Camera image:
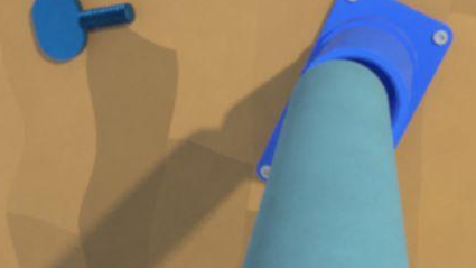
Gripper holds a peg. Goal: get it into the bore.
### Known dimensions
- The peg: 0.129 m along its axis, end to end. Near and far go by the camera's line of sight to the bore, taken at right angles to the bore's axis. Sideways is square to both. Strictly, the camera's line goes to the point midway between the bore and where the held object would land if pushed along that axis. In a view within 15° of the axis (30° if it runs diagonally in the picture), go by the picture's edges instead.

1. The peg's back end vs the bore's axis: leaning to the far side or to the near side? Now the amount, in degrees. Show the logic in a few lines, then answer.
Tip at (339, 105)
50 mm back along its center line: (334, 169)
If it were straight, that would be at (314, 155)
The difference has a component of 4.9 px to the far side
At about 3.7 px/mm, that's 4.9 / 3.7 = 1.3 mm
Its back end leans asin(1.3 / 50) = 1° that way, so its tip points to the near side
=> Far side, 1°

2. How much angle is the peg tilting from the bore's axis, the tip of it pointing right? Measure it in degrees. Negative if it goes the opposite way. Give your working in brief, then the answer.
Tip at (339, 105)
50 mm back along its center line: (334, 169)
If it were straight, that would be at (314, 155)
The difference has a component of 23.5 px right
At about 3.94 px/mm, that's 23.5 / 3.94 = 6.0 mm
Its back end leans asin(6.0 / 50) = 7° that way, so its tip points left
=> -7

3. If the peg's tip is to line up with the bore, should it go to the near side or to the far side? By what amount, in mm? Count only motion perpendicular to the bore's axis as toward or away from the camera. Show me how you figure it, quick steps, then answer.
Tip at (339, 105), bore at (352, 102)
Gap along the axis ≈ 28.3 mm
Pushed straight in, it lands at (348, 85)
Its miss has a component of 14.3 px to the near side
Scale that way ≈ 2.68 px/mm
Offset = 14.3 / 2.68 = 5.3 mm
=> Far side, 5.3 mm
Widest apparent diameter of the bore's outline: 89 px
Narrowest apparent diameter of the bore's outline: 85 px
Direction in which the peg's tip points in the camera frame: [0.07, -0.25, 0.97]
